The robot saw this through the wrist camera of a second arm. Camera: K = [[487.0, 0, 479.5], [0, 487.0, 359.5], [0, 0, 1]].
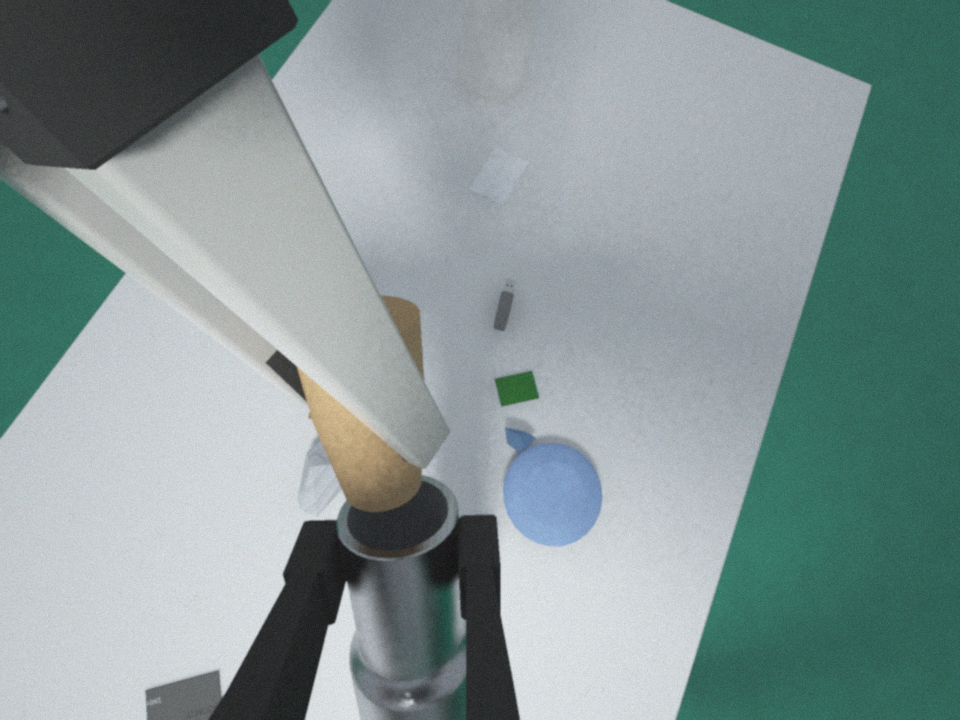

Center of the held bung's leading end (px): [383, 483]
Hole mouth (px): [398, 511]
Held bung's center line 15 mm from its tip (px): [374, 435]
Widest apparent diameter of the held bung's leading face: 78 px
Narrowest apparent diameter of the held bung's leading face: 50 px
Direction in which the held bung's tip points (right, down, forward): [0.04, 0.88, 0.47]
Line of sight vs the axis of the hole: 48 degrees
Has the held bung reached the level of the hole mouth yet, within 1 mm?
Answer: No
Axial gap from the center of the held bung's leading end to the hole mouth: 0.0095 m
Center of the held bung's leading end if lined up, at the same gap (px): [394, 482]
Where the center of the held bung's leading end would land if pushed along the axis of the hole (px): [386, 511]
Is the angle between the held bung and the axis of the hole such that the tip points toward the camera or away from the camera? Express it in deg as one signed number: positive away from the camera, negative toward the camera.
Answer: 1
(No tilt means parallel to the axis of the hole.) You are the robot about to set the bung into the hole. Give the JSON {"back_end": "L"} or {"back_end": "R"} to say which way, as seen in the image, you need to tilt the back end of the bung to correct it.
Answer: {"back_end": "R"}
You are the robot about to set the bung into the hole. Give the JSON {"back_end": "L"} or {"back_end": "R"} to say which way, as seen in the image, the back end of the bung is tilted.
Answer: {"back_end": "L"}
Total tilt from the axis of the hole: 2 degrees
